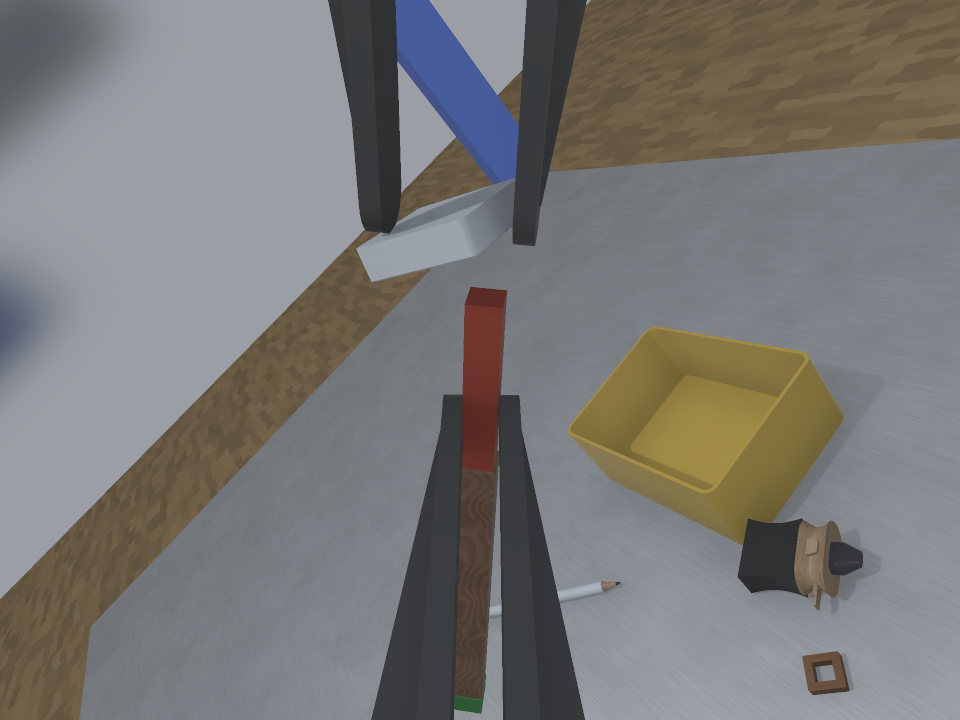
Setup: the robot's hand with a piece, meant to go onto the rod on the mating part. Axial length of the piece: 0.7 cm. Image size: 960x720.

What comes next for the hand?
Tilt the piece's rear end 23° right and 12° toward the camera, pivoting on its leading end. Turn it 17° counterclockwise, as seen from its rear end. Move the piece 7 mm right and 4 mm toward the camera. Then slide it straight on.

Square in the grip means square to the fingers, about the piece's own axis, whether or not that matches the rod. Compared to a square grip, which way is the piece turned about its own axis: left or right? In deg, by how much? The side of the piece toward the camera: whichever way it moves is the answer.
left, 19°

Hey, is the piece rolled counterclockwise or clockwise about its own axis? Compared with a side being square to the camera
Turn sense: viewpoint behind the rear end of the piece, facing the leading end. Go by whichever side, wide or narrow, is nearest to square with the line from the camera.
clockwise
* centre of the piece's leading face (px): [451, 246]
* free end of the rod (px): [486, 297]
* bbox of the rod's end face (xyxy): [464, 286, 507, 308]
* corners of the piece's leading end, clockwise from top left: [369, 283], [431, 238], [531, 210], [477, 256]
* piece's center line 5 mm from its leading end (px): [442, 223]
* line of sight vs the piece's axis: 79°
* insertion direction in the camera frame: [-0.03, 0.83, 0.56]
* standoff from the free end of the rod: 10 mm
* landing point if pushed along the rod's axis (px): [451, 288]
